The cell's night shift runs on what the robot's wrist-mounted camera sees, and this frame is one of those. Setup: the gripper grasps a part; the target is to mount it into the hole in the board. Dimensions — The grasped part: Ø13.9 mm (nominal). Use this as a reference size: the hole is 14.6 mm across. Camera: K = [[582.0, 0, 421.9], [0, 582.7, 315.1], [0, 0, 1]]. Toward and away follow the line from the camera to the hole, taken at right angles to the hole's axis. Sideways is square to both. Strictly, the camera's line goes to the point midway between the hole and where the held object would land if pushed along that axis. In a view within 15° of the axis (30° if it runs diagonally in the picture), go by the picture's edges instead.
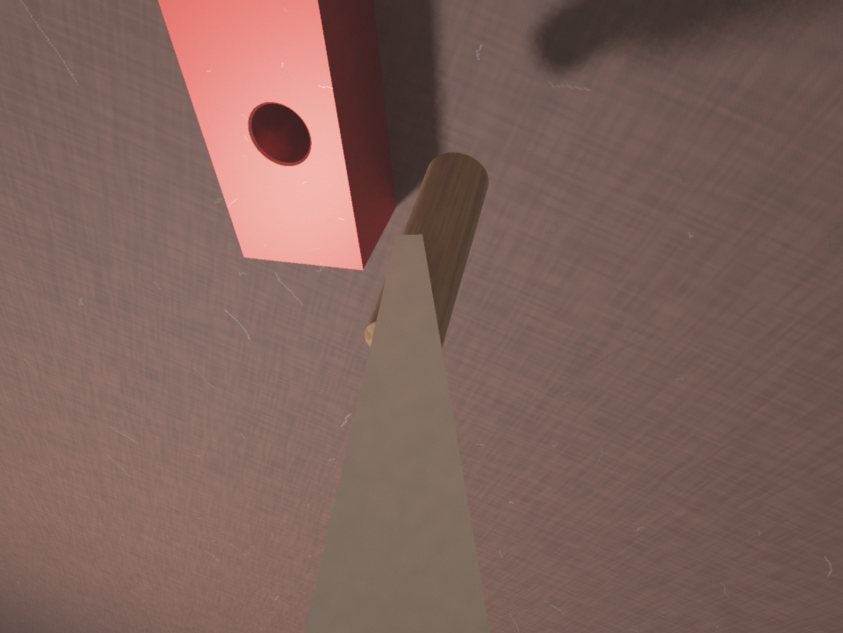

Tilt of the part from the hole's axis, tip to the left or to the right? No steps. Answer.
Left

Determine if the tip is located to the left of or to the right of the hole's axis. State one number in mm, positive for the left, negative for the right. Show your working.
Tip at (459, 174), hole at (279, 135)
Gap along the axis ≈ 1.1 mm
Pushed straight in, it lands at (460, 172)
Its miss has a component of 170.1 px to the right
Scale that way ≈ 4.51 px/mm
Offset = 170.1 / 4.51 = 37.7 mm
Final answer: -37.7

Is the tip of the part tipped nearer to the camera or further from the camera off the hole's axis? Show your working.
Tip at (459, 174)
20 mm back along its center line: (437, 238)
If it were straight, that would be at (438, 224)
The difference has a component of 12.5 px further from the camera
At about 4.13 px/mm, that's 12.5 / 4.13 = 3.0 mm
Its back end leans asin(3.0 / 20) = 9° that way, so its tip points nearer to the camera
Final answer: Nearer
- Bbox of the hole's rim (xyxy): [250, 104, 308, 163]
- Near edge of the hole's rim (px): (291, 111)
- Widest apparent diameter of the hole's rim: 67 px
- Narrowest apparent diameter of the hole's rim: 49 px
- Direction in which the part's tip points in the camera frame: [0.25, -0.78, 0.57]
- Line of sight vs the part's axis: 41 degrees
